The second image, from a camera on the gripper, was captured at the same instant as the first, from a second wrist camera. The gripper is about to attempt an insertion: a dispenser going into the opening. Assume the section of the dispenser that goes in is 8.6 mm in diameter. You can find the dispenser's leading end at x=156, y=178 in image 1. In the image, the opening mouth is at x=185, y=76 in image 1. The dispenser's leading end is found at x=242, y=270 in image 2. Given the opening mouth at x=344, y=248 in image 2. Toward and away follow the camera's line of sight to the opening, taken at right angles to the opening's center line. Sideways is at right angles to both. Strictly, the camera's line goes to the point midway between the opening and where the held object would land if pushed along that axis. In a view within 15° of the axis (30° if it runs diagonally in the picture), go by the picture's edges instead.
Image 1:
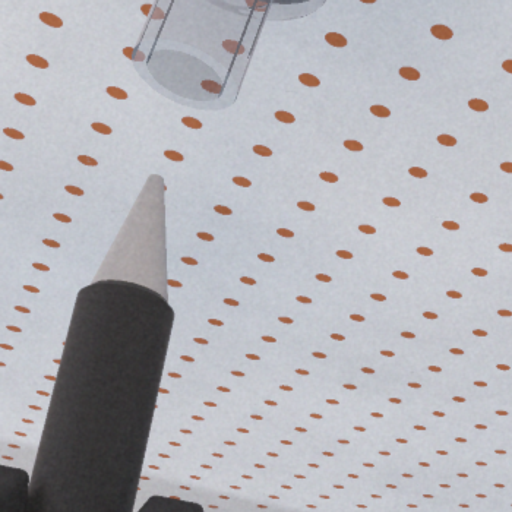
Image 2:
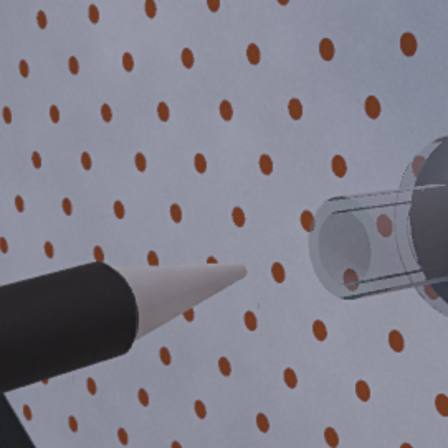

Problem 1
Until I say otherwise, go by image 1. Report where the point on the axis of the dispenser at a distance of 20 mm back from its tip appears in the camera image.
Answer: x=122, y=324
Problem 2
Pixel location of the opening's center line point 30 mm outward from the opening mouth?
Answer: x=105, y=277
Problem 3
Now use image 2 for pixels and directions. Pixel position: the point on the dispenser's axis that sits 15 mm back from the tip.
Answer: x=129, y=302
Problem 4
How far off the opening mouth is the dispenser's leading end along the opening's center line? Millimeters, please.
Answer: 15.1 mm
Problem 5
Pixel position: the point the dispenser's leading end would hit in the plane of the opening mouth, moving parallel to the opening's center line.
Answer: x=339, y=253
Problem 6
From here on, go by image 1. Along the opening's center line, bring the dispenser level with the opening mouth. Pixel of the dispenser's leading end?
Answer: x=194, y=81
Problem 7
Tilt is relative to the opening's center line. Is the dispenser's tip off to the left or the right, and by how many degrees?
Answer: The left, 6°
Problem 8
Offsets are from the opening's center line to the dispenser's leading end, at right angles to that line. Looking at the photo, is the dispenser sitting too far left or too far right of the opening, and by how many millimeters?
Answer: Too far right, 1.2 mm
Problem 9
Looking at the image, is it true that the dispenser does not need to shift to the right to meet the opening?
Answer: Yes
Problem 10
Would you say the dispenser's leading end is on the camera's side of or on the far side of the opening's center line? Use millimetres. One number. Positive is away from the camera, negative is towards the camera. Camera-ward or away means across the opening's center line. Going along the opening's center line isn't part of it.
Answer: 0.2
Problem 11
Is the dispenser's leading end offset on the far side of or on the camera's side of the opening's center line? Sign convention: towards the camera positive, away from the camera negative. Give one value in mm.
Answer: -0.2
